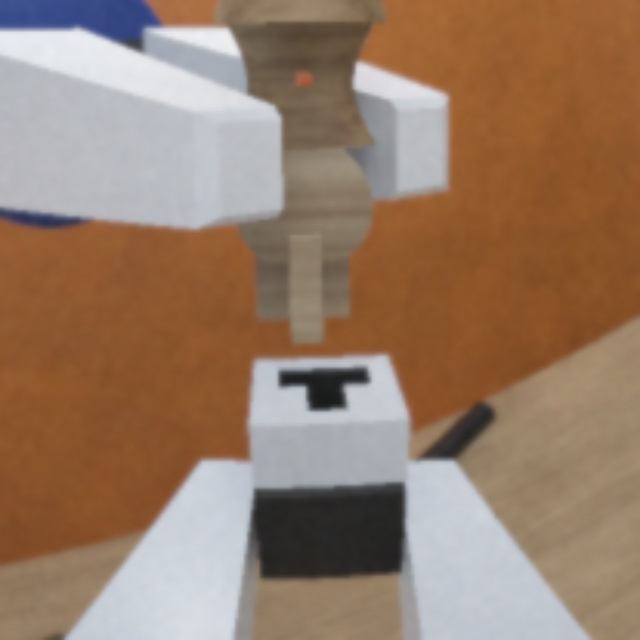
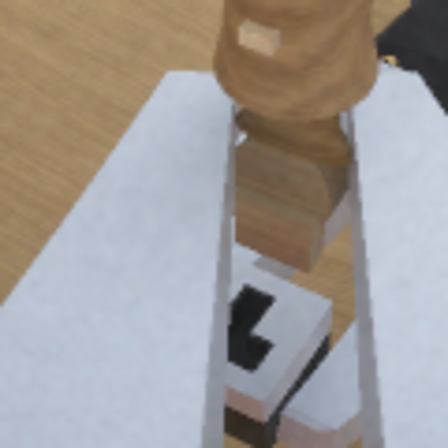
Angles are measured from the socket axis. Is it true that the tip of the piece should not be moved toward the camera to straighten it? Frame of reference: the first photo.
No
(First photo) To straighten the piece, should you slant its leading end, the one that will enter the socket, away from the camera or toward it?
toward
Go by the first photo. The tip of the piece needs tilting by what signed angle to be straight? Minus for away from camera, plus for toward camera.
+3°
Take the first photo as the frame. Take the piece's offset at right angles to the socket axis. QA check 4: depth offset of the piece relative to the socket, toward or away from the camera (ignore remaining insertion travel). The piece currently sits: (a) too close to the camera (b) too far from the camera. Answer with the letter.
a
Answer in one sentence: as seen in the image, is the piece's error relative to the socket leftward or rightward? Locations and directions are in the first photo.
Its error is leftward.
